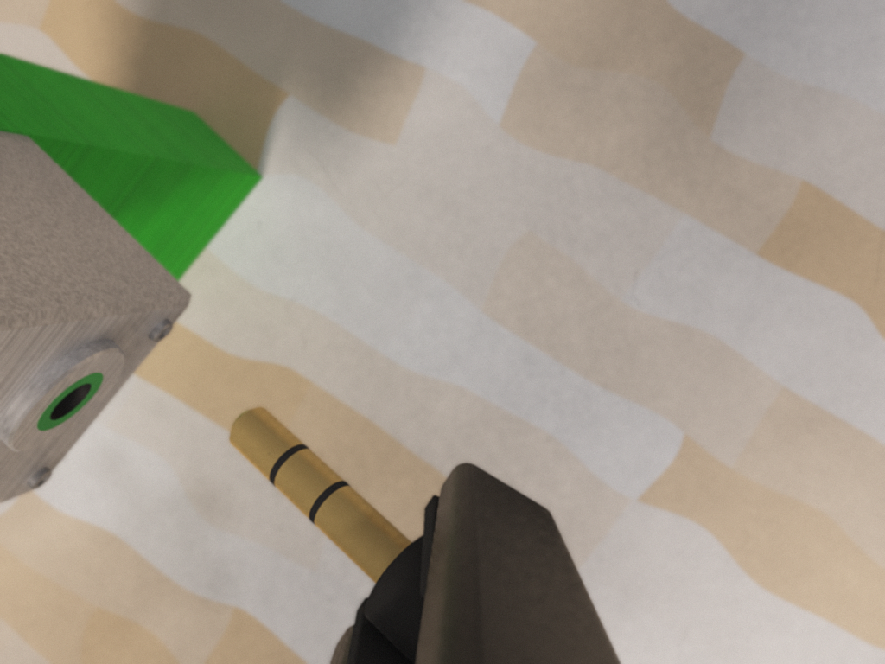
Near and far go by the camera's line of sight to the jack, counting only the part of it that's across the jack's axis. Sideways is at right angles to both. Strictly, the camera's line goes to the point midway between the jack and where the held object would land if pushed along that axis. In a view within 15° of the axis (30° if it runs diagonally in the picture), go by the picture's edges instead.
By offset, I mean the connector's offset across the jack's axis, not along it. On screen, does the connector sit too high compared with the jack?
Yes

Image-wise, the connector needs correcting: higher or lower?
Lower

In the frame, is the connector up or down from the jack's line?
It's up from the line in the frame.

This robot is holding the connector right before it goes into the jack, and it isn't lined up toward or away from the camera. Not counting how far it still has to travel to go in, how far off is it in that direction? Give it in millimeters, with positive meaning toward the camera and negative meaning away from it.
+8.4 mm

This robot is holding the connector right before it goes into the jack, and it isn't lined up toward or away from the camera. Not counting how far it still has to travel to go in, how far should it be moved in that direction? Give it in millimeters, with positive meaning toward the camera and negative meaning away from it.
-8.4 mm

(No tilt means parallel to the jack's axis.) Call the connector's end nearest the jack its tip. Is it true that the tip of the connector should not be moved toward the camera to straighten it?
No
